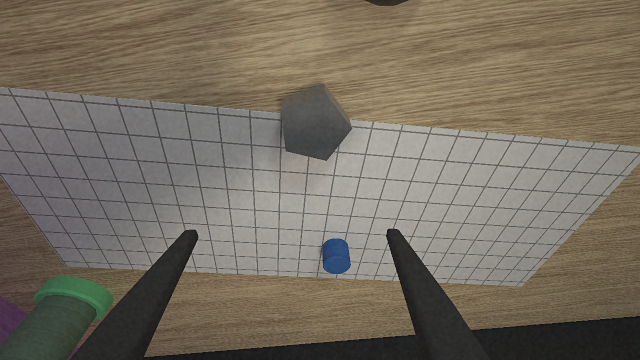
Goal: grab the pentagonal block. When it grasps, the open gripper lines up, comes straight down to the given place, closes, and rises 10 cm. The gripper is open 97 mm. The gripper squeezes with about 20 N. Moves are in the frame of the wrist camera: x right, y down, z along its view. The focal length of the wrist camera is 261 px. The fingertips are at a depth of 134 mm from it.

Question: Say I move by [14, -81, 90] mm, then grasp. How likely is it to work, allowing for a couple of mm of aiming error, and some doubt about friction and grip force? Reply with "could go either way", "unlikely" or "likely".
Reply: likely

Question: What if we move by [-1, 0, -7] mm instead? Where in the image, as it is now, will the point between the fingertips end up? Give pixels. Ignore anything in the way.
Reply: [289, 236]

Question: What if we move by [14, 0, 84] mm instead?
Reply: [320, 212]

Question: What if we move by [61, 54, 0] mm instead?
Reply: [411, 338]
